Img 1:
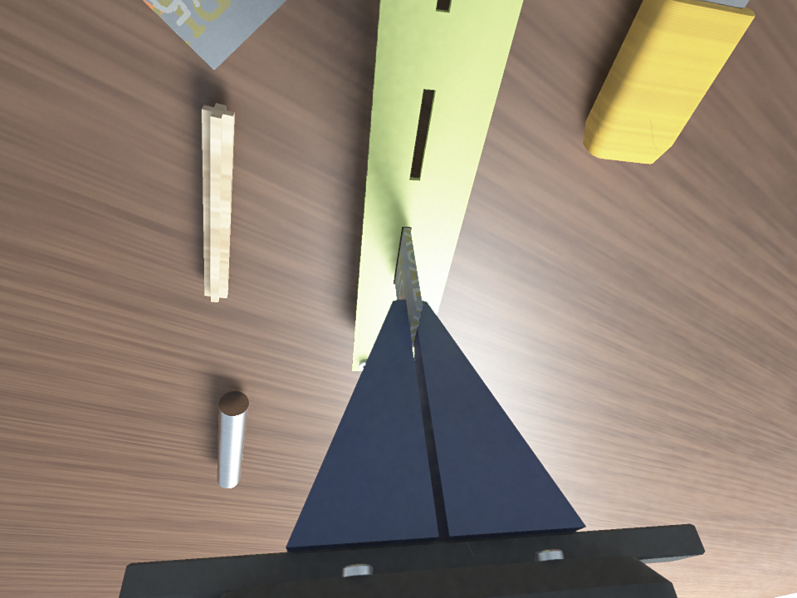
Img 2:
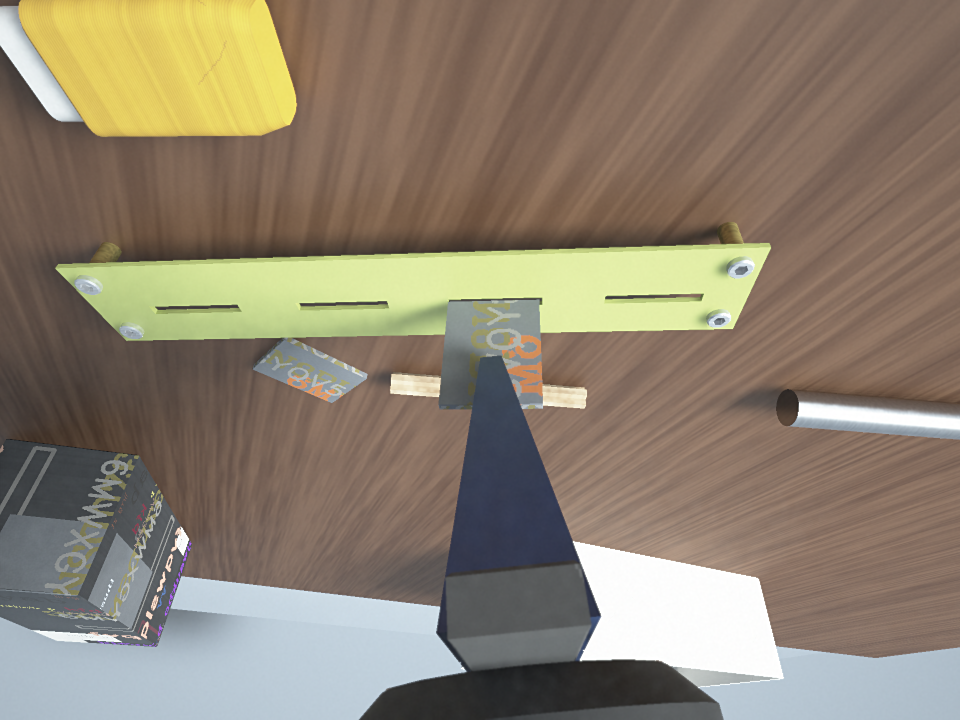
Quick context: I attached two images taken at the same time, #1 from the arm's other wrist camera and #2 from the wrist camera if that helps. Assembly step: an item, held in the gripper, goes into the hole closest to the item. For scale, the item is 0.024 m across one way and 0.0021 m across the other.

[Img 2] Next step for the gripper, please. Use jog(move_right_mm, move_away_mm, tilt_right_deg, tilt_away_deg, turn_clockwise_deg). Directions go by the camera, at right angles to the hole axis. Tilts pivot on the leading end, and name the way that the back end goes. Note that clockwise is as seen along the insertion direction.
jog(0.4, 0.0, 0, 0, 0)
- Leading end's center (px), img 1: (402, 256)
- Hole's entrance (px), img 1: (401, 257)
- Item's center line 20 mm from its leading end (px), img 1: (408, 302)
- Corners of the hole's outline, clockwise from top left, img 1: (402, 226), (412, 227), (401, 284), (393, 284)
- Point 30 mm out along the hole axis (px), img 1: (411, 330)
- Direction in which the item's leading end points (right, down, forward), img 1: [-0.10, -0.73, 0.67]
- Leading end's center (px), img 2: (493, 302)
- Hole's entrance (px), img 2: (495, 302)
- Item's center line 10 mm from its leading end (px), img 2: (492, 332)
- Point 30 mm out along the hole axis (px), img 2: (492, 399)
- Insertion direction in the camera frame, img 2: [0.03, -0.81, 0.59]
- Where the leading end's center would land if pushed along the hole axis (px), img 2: (493, 302)
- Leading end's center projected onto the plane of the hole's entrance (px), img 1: (402, 256)
